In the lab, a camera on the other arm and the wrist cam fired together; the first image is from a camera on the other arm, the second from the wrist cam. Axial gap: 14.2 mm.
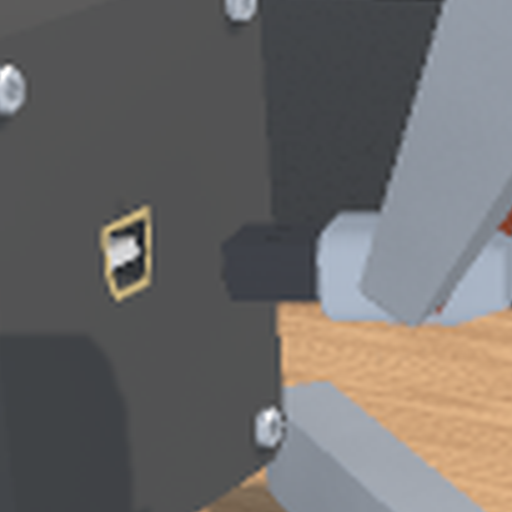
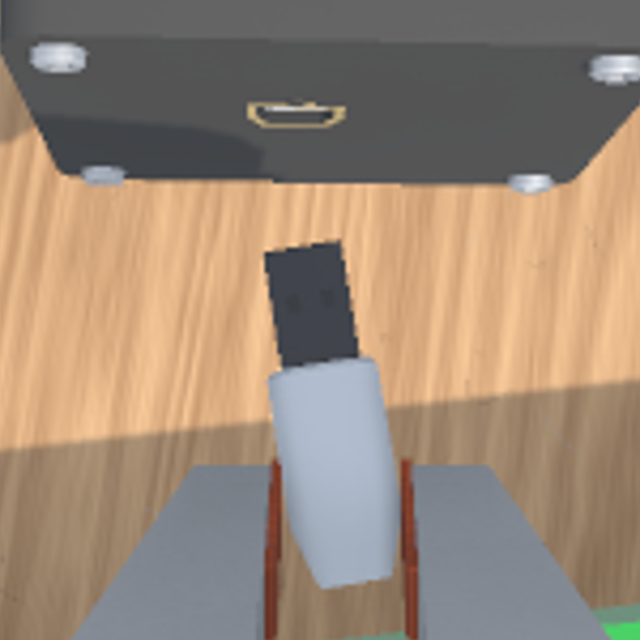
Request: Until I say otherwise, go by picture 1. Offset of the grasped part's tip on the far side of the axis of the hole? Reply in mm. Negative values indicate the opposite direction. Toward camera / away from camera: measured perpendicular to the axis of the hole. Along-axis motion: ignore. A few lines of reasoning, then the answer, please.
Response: Picture 1: tip at (234, 262), hole at (128, 255)
Picture 2: tip at (302, 250), hole at (295, 115)
Let g be the gap along the axis, d the offset away from picture 1's camera, and s the offset downward in picture 1
s ≈ -0.4 mm
In picture 1 it looks 12.5 mm out along the axis: 0.85 g + 0.53 d = 12.5
In picture 2 it looks 0.9 mm across the axis (right is positive): 0.94 d - 0.34 s = 0.9
Solving: g = 14.2 mm, d = 0.8 mm
=> 0.8
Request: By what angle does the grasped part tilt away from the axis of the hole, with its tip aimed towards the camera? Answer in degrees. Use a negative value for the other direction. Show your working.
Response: If it were straight, the grasped part would be seen about 60° from end-on
It's seen about 70° from end-on
Its rear end leans 70 - 60 = 10° further from the camera, so its tip points nearer to the camera
=> 10
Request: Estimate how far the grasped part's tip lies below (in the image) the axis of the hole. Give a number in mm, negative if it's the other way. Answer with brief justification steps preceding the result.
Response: Tip at (234, 262), hole at (128, 255)
Gap along the axis ≈ 14.2 mm
Pushed straight in, it lands at (132, 252)
Its miss has a component of 3.0 px toward the top of the picture
Scale that way ≈ 8.4 px/mm
Offset = 3.0 / 8.4 = 0.4 mm
=> -0.4
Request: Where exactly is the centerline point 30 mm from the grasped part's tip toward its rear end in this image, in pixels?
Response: (484, 271)
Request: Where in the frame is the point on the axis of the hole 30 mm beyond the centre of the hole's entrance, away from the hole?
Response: (351, 276)
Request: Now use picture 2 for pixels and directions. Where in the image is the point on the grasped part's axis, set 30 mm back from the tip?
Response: (351, 549)
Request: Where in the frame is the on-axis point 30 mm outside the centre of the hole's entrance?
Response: (290, 407)
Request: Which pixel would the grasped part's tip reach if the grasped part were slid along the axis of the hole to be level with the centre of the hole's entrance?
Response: (304, 115)
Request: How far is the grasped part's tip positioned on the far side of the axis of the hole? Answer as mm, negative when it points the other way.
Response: 0.0
